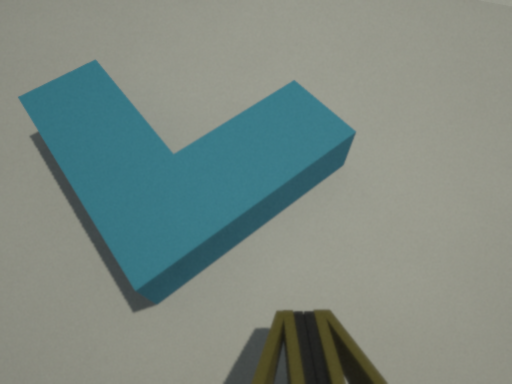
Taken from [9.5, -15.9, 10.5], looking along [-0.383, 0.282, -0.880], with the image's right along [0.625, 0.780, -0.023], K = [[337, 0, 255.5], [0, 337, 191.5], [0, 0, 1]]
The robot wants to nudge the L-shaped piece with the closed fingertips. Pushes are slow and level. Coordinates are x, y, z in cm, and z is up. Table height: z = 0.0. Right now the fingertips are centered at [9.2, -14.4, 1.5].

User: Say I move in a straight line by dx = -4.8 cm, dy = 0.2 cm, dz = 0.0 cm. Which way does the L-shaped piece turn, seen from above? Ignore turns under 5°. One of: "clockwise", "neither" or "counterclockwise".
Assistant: neither
